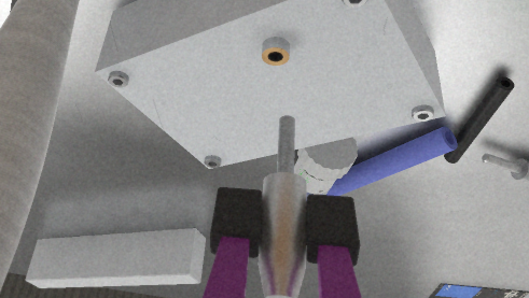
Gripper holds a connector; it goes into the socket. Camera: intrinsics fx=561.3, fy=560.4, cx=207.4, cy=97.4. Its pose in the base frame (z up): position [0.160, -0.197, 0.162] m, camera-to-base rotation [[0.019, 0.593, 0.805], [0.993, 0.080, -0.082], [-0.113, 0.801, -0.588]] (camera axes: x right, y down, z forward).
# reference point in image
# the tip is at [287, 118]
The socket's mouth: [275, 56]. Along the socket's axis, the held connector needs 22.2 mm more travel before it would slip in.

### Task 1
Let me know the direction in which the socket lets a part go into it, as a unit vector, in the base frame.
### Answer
[0.00, 0.00, -1.00]
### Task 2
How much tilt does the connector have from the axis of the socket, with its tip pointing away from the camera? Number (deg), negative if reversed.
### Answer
0
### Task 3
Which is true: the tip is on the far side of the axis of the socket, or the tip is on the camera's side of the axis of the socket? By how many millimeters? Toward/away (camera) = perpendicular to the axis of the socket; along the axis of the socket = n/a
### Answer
2 mm to the camera's side
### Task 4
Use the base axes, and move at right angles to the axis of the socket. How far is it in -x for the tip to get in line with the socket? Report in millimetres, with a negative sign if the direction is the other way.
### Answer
-3
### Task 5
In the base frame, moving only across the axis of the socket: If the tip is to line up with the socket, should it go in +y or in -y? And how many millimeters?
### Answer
4 mm -y
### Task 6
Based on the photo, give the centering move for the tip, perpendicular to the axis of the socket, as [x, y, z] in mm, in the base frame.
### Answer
[2.7, -3.7, 0.0]
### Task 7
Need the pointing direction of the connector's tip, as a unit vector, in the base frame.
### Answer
[0.00, 0.00, -1.00]
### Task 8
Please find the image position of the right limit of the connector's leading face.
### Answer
[292, 118]
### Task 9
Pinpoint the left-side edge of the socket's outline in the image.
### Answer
[267, 56]
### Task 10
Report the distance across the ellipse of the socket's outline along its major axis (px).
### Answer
15
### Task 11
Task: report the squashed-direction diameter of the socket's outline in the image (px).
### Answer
10
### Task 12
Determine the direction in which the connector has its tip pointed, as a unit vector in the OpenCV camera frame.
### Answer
[0.11, -0.80, 0.59]
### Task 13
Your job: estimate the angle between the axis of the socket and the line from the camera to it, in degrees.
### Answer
49
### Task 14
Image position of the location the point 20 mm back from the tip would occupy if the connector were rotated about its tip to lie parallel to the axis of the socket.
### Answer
[284, 190]
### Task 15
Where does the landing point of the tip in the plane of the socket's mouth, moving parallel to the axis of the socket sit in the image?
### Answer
[289, 51]
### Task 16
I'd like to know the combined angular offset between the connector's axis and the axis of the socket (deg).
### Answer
0
